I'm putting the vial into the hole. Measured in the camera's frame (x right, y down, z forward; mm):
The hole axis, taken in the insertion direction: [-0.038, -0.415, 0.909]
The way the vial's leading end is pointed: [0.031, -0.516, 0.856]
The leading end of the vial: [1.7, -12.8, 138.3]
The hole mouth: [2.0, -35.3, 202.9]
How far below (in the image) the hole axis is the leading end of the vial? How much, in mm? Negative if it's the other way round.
-6.4
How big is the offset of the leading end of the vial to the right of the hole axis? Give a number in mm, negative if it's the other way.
-3.0
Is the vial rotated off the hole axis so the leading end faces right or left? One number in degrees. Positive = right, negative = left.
4
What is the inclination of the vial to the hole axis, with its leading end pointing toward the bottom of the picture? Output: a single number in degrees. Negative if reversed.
-7
